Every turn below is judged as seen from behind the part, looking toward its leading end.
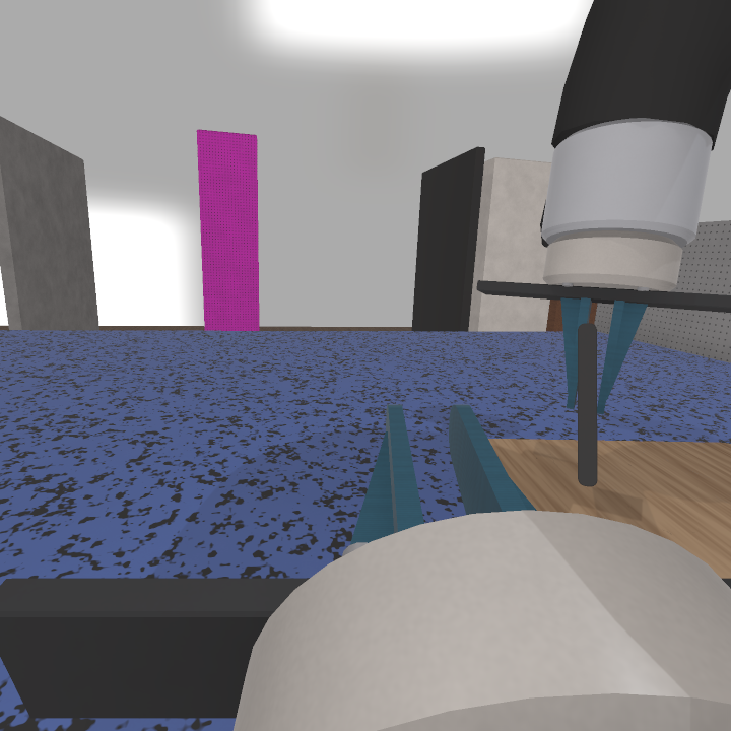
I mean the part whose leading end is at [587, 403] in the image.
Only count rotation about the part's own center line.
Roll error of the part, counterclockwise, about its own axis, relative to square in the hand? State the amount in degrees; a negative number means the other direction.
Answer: -8.5
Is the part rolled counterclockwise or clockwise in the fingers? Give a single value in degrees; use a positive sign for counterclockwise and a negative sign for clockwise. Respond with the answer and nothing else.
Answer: -8.5
